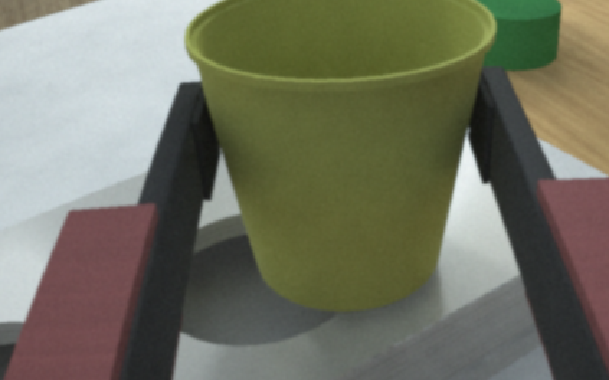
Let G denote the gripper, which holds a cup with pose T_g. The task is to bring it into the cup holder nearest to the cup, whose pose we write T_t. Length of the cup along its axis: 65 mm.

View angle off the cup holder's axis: 53°
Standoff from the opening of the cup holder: 2.5 mm
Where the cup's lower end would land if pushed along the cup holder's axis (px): [348, 258]

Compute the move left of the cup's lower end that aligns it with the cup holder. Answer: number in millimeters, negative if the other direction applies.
+25.1
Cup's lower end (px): [348, 251]
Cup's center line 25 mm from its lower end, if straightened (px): [343, 170]
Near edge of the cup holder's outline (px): [259, 344]
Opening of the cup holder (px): [256, 271]
